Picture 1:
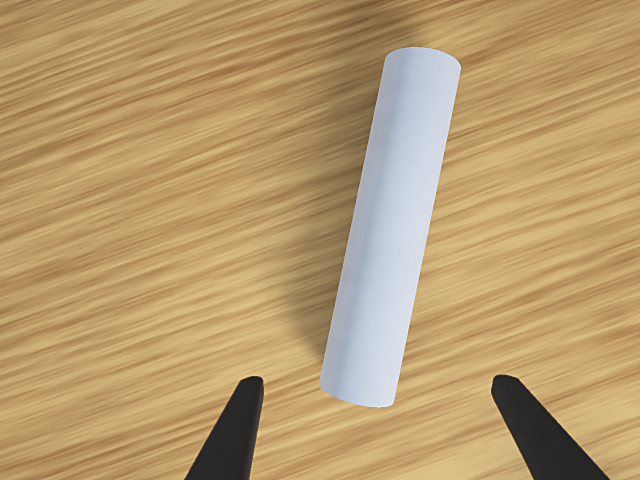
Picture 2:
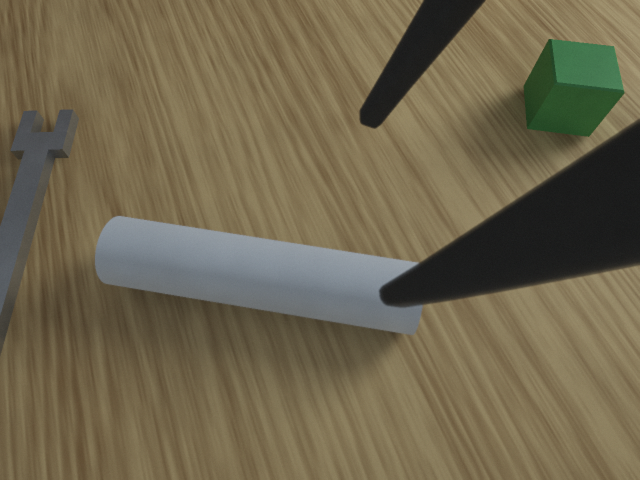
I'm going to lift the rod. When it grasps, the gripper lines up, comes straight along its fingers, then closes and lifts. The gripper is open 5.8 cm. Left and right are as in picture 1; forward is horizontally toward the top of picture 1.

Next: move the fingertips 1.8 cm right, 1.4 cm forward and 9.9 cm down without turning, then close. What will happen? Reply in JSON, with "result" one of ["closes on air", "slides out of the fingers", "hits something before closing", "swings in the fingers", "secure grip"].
{"result": "secure grip"}

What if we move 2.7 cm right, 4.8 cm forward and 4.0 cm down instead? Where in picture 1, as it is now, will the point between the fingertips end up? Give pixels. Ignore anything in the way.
[439, 211]

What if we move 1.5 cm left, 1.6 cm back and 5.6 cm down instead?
[319, 381]
